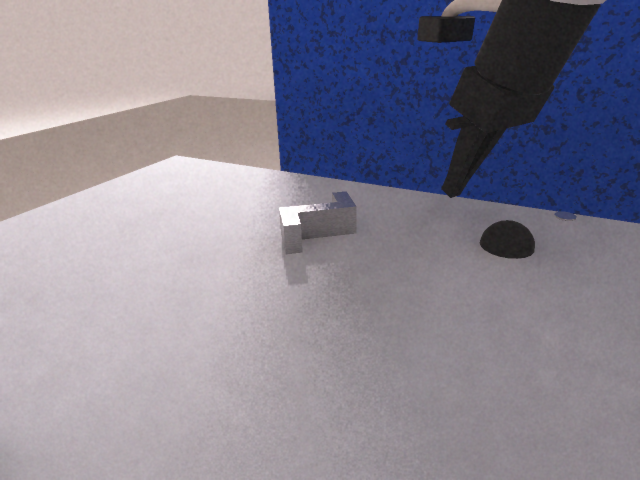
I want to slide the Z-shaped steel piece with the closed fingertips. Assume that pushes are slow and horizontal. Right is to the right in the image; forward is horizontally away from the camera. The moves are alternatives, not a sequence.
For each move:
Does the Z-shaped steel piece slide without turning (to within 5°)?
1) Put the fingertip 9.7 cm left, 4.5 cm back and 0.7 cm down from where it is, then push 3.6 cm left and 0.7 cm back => Yes
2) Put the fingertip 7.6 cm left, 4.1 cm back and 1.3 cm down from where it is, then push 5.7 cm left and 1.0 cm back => Yes
